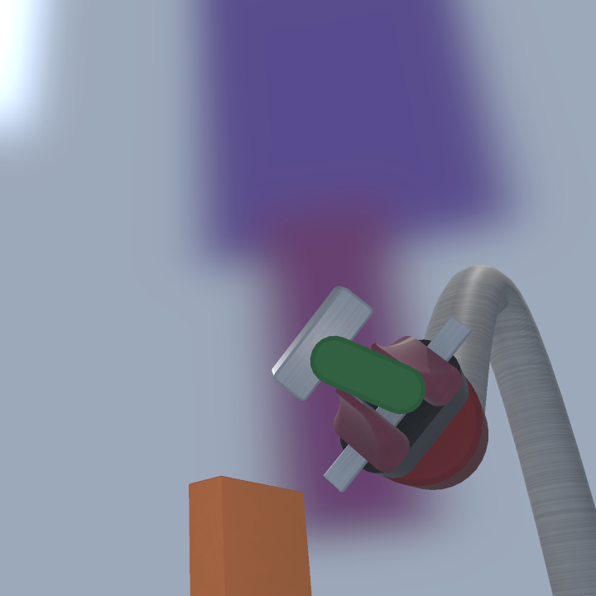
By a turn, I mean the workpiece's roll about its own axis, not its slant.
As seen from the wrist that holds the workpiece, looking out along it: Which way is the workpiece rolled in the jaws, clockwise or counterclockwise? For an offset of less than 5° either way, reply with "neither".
Clockwise
